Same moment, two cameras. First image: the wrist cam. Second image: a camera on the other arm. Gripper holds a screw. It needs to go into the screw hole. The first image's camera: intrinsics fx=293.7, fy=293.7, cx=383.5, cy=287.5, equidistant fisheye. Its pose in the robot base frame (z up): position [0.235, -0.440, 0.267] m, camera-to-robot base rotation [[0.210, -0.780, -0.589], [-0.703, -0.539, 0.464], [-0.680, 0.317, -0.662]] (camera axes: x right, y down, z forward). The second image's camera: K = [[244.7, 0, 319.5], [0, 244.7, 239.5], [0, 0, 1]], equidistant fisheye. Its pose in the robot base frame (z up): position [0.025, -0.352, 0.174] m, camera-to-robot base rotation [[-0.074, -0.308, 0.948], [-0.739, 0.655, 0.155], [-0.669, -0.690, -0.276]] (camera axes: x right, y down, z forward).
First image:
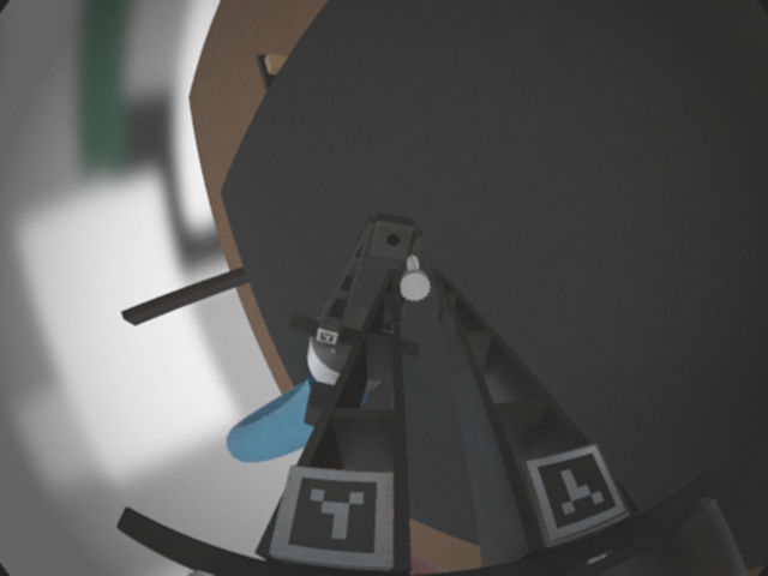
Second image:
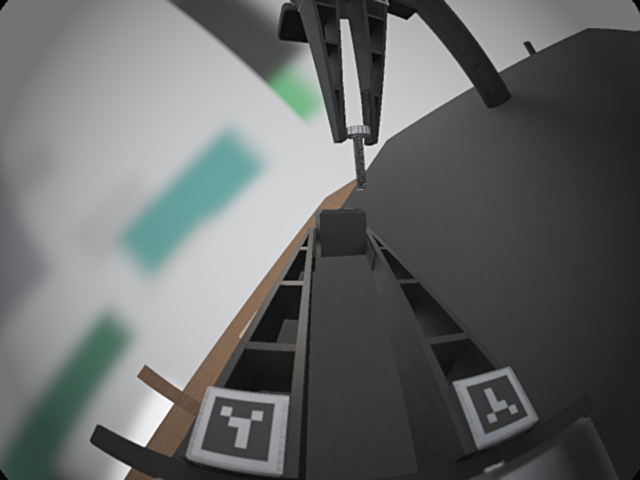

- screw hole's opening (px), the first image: [393, 240]
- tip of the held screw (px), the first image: [412, 260]
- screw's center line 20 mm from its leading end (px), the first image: [413, 274]
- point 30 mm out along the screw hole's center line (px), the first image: [393, 258]
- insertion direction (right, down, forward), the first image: [0.02, -0.45, 0.90]
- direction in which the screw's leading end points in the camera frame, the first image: [0.05, -0.45, 0.89]
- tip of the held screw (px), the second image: [361, 190]
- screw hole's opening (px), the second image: [337, 208]
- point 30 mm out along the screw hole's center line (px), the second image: [335, 155]
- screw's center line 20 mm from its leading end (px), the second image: [359, 153]
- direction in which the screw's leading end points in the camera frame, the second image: [0.07, 0.99, 0.15]
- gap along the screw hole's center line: 9.7 mm
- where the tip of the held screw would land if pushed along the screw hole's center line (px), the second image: [362, 208]
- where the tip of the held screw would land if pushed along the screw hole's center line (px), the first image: [411, 254]

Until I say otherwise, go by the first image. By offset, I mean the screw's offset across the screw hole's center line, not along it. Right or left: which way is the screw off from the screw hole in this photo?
It's off to the right.

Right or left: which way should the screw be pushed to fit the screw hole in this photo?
It should be pushed to the left.

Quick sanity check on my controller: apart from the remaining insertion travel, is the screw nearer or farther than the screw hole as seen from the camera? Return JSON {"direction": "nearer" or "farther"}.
{"direction": "farther"}

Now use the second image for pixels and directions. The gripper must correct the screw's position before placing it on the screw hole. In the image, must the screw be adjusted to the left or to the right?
To the left
